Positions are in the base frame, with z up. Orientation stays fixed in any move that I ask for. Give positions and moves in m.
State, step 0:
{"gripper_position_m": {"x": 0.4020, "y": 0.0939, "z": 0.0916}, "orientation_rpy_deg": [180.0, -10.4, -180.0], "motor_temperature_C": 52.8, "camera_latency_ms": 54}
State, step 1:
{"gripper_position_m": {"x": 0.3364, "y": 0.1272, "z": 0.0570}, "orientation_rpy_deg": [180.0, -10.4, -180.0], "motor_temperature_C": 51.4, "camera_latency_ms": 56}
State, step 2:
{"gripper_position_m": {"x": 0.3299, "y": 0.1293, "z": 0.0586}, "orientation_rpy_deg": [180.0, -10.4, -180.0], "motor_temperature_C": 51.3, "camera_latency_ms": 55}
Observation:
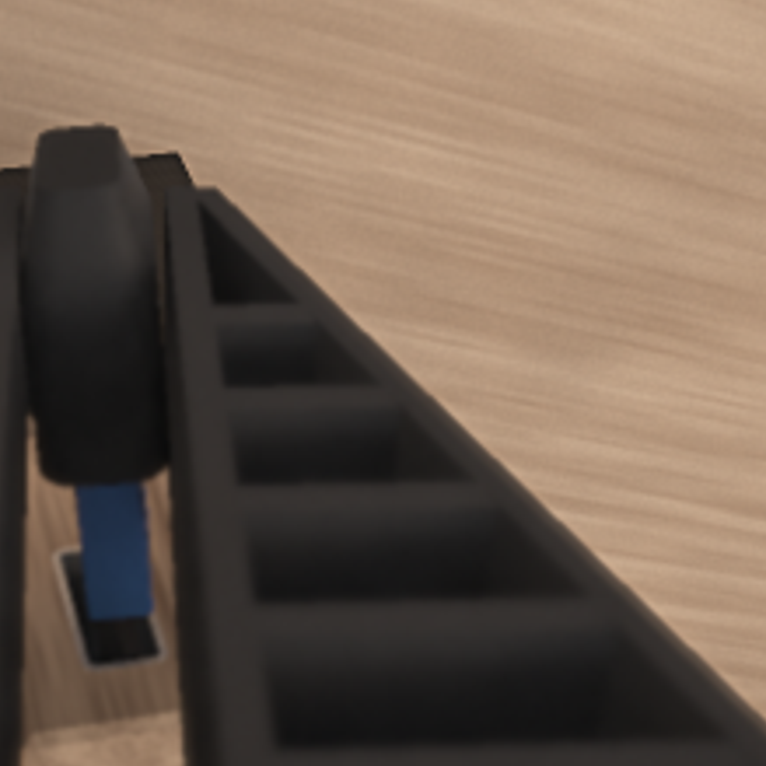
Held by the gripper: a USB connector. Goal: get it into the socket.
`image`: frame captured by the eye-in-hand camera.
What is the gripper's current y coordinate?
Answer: 0.1293
